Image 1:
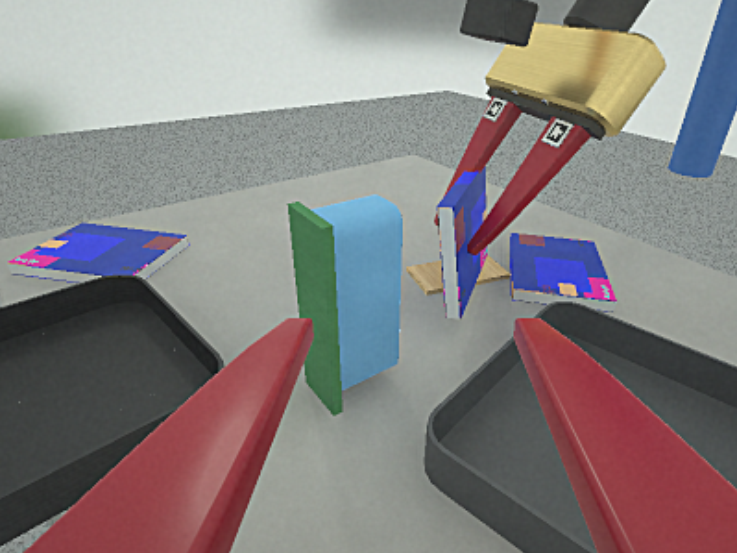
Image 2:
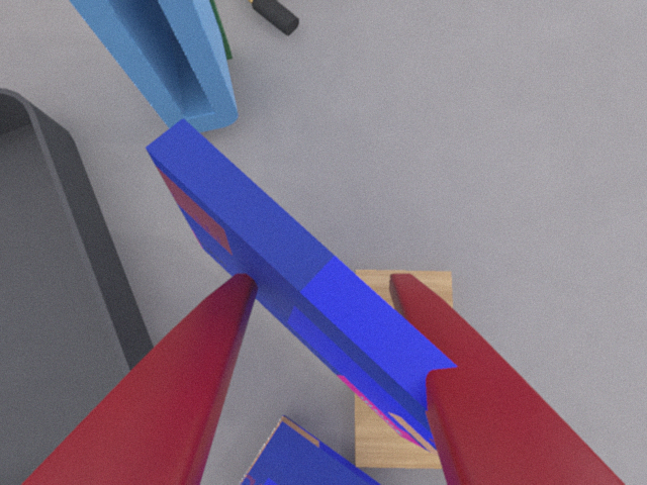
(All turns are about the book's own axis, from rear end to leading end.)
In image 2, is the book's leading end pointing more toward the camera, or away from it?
Away
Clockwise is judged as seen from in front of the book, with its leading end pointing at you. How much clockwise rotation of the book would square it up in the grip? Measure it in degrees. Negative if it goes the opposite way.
10.8
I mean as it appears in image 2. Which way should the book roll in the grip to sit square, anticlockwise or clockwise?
Anticlockwise
